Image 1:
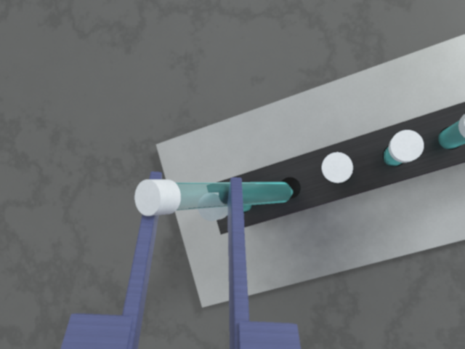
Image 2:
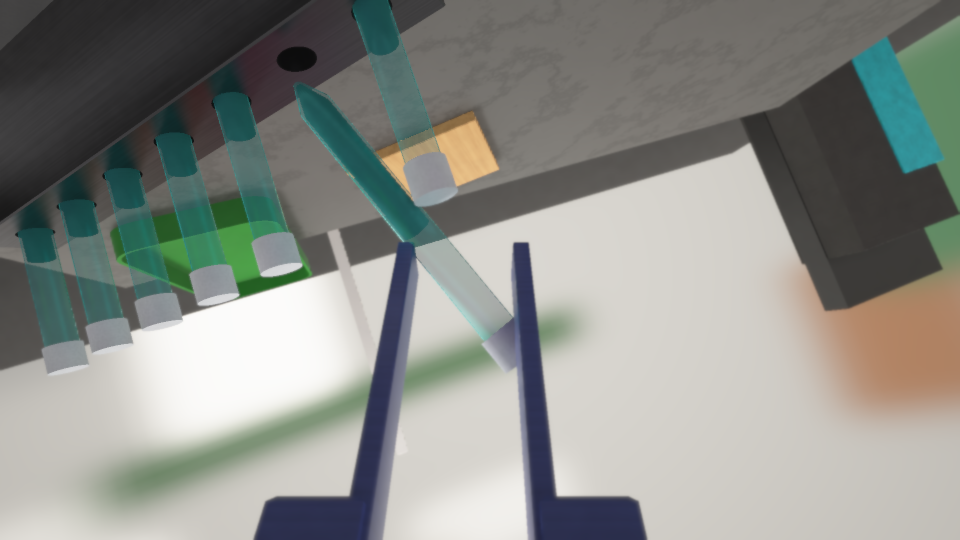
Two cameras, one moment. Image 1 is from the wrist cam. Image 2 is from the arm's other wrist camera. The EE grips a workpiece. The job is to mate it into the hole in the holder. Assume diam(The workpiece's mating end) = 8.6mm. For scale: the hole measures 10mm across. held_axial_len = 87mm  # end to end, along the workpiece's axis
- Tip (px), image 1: (290, 191)
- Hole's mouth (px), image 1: (289, 187)
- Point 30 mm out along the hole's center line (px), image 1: (279, 187)
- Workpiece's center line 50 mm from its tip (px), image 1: (223, 194)
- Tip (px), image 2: (297, 84)
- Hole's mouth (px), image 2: (297, 59)
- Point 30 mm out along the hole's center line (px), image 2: (331, 167)
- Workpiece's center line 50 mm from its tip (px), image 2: (421, 235)
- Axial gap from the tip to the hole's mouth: 8 mm
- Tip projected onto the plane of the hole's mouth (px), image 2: (288, 57)
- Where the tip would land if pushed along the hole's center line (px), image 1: (292, 191)

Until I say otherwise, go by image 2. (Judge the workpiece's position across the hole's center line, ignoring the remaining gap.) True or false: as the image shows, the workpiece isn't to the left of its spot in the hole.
False

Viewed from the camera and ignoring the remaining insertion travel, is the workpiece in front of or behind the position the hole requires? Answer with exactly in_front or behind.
in_front

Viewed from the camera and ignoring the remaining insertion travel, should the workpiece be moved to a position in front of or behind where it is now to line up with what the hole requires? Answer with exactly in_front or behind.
behind

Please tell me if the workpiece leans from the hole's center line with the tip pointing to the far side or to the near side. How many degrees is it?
Far side, 6.6°

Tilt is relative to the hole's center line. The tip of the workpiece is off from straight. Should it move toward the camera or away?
toward

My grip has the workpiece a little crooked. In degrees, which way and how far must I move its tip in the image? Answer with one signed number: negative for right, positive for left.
-19.5°

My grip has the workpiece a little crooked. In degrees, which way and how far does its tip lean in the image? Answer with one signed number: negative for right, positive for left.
19.5°

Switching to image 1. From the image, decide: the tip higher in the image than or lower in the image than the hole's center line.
Lower

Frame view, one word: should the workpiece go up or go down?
up

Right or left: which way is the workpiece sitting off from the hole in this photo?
right
